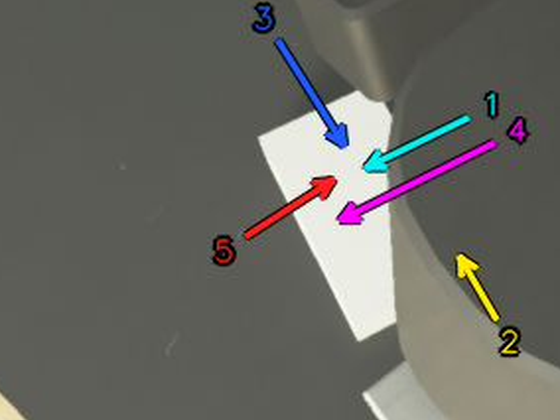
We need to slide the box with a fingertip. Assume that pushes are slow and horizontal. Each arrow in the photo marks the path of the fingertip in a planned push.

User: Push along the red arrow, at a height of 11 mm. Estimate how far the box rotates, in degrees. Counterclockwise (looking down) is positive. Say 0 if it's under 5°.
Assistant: -24
